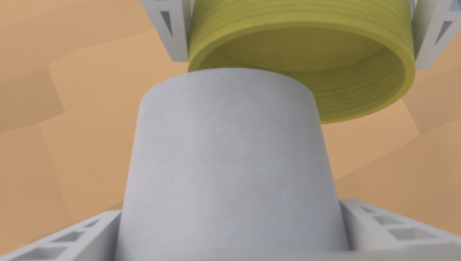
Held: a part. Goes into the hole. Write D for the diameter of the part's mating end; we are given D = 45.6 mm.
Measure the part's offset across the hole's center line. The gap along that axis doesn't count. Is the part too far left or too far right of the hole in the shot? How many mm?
Left, 19.0 mm
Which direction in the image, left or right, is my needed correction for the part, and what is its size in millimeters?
Right, 19.0 mm
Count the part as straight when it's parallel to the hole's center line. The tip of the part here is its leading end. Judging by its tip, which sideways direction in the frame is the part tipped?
Left
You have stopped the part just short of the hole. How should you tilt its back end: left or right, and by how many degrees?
Left, 4°
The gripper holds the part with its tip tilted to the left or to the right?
The tip is tilted to the left.
